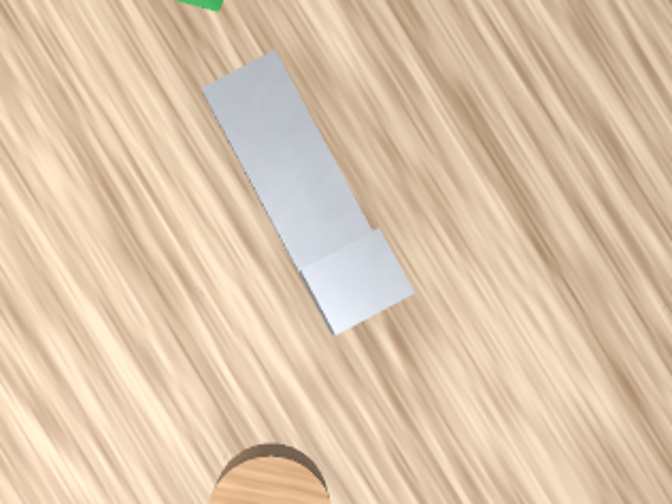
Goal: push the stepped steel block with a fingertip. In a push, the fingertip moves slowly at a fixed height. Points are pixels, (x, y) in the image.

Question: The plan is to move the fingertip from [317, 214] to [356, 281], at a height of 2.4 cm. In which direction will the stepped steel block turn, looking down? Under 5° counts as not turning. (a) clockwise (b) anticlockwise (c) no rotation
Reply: c

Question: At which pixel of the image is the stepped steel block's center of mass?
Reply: [320, 223]

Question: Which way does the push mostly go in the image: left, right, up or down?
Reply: down
